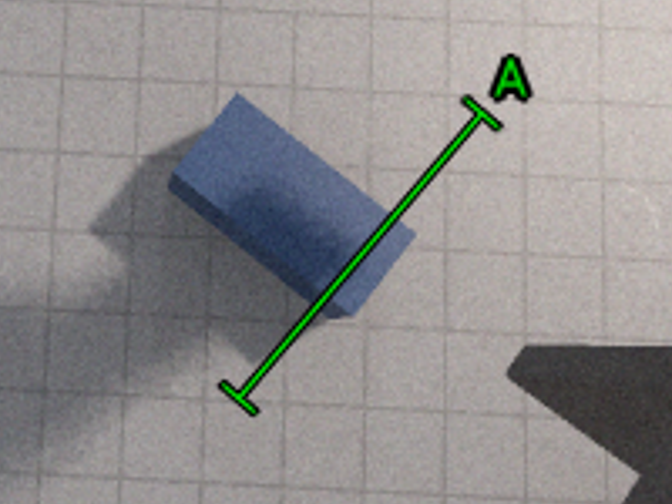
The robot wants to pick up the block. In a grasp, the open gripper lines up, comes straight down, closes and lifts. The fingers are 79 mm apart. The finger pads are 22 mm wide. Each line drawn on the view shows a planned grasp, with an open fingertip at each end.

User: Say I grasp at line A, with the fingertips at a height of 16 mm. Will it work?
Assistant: Yes
